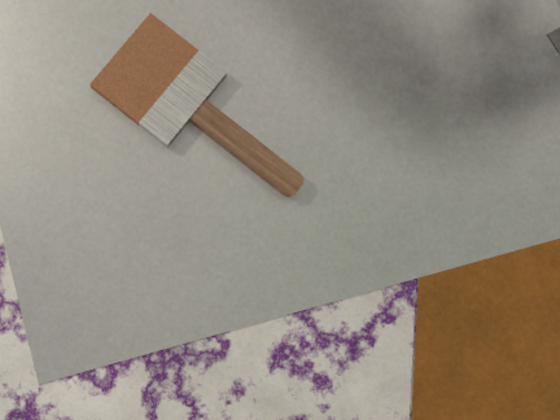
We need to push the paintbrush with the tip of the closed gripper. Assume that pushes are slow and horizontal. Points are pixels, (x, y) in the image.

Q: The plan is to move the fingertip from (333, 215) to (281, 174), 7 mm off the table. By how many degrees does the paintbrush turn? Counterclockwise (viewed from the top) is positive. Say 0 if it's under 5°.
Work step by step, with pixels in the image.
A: In the image, it goes mostly left.
The center of mass is at (186, 101).
The push's line passes through the center of mass.
Pushing left, through the center of mass, slides it with almost no turn.
Answer: 0
